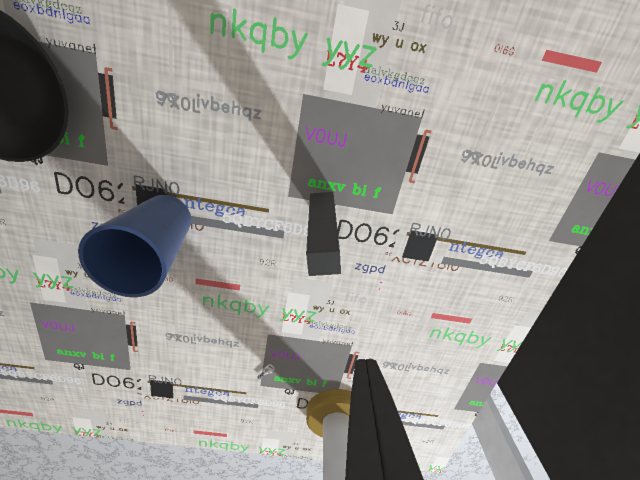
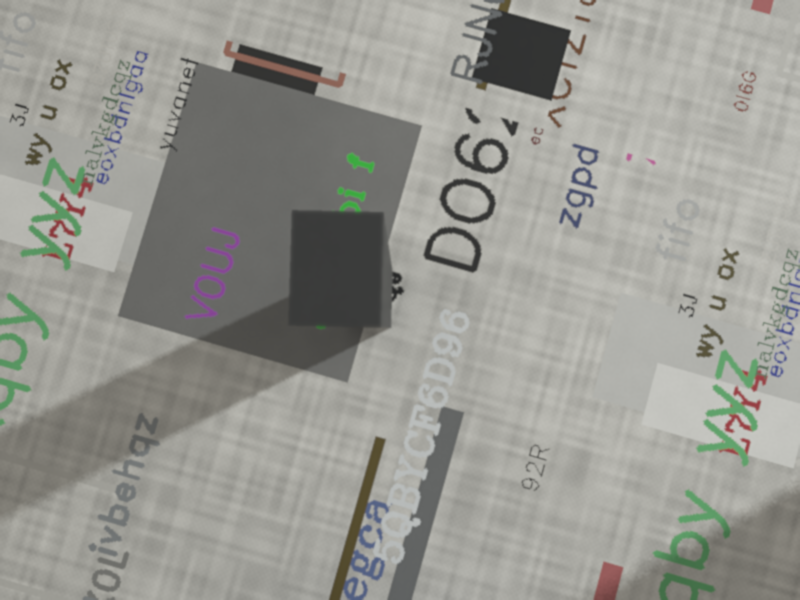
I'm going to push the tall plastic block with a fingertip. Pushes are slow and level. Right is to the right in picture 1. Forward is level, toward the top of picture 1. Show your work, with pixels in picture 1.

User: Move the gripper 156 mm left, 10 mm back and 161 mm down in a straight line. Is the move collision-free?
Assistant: Path of the gripper's tip: [364, 365] to [161, 226]
Height above the table: 223 mm to 63 mm
After 203 mm, a finger hits the cup at [156, 247].
Answer: No.
